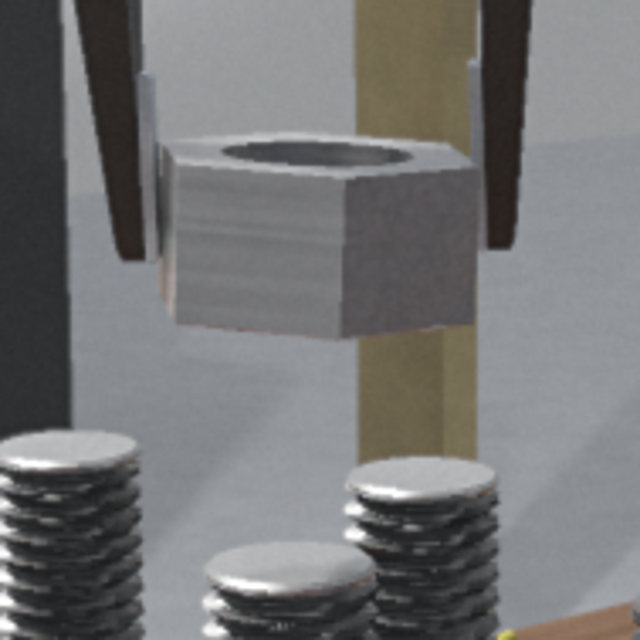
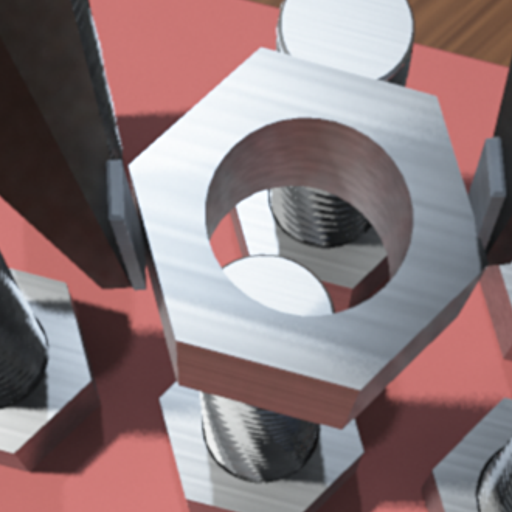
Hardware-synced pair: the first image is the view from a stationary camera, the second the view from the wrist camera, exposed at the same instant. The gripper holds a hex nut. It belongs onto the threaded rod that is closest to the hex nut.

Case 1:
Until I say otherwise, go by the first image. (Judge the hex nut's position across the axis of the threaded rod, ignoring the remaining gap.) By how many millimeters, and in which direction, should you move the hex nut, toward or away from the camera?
4 mm away from the camera

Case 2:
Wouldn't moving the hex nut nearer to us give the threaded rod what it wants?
No

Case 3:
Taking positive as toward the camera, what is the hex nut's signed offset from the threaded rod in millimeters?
+4 mm

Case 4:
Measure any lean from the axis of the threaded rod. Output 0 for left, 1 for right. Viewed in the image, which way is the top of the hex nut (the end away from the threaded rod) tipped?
1

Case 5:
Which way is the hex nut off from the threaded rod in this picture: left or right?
right

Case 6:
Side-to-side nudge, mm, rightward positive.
-3 mm
